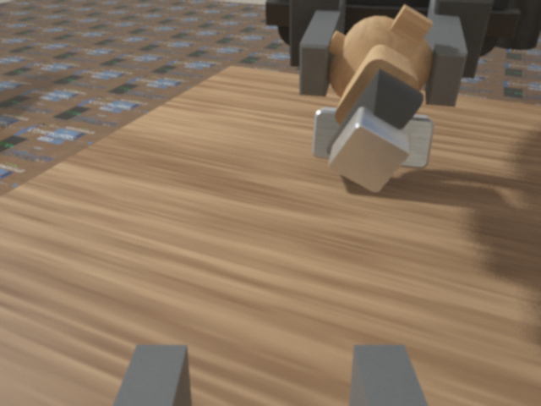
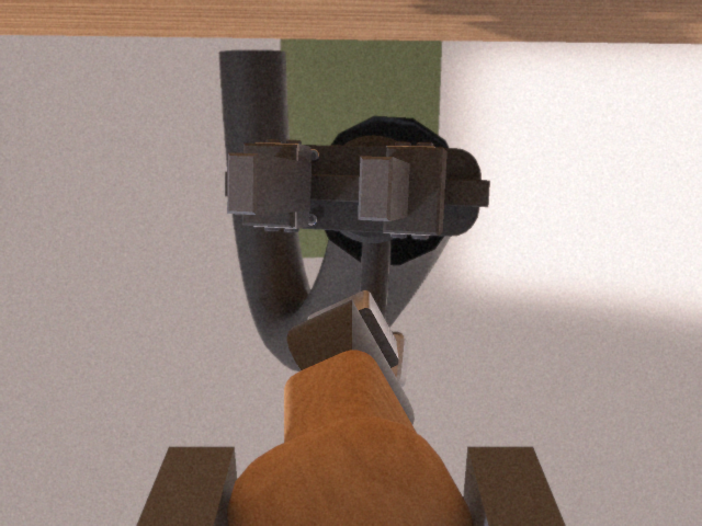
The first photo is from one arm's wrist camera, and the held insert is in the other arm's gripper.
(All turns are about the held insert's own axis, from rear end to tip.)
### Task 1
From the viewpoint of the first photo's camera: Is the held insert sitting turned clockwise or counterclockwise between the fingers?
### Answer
clockwise
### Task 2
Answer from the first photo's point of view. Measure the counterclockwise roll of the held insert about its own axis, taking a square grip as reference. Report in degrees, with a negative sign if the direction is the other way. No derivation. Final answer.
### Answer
-27
